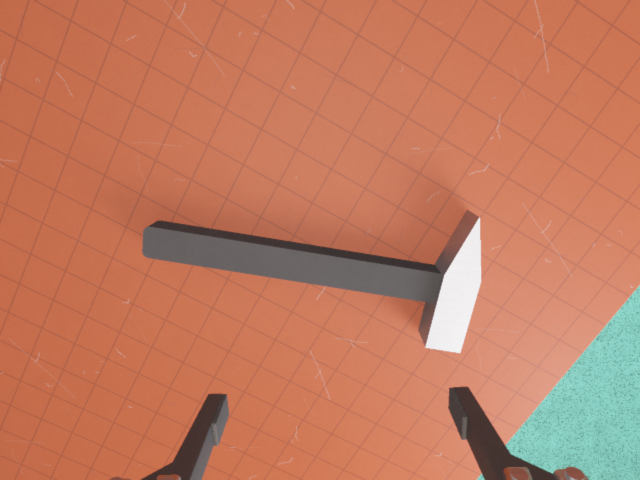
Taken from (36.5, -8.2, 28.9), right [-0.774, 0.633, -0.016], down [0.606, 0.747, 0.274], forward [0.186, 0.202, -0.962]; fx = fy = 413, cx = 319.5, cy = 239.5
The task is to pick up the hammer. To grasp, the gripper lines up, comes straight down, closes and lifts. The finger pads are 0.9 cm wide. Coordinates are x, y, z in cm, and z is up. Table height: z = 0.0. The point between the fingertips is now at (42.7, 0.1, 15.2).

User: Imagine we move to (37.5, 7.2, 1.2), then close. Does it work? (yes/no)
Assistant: yes

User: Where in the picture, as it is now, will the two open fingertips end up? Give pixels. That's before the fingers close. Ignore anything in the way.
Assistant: (390, 304) and (508, 300)

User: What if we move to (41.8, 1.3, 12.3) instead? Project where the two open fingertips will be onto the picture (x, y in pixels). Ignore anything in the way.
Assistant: (273, 368) and (459, 363)

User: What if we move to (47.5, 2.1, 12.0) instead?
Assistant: (199, 439) and (371, 434)

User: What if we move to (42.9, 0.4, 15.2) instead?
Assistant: (228, 411) and (447, 406)

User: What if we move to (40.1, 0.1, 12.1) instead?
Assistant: (285, 328) and (476, 322)

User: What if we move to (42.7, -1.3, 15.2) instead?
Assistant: (202, 378) and (426, 372)

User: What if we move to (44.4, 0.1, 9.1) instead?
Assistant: (231, 346) and (389, 341)

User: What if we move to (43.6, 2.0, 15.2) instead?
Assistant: (242, 446) and (455, 441)
